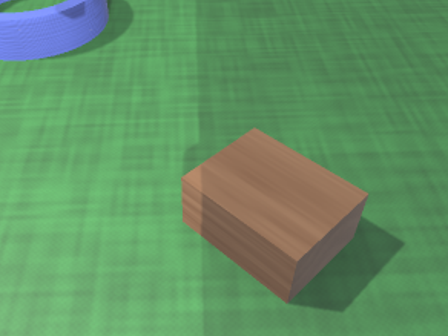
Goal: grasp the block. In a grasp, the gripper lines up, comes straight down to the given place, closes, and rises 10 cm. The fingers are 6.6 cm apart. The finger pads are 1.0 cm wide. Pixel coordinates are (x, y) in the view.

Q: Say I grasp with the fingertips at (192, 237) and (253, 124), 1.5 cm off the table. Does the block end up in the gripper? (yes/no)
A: yes
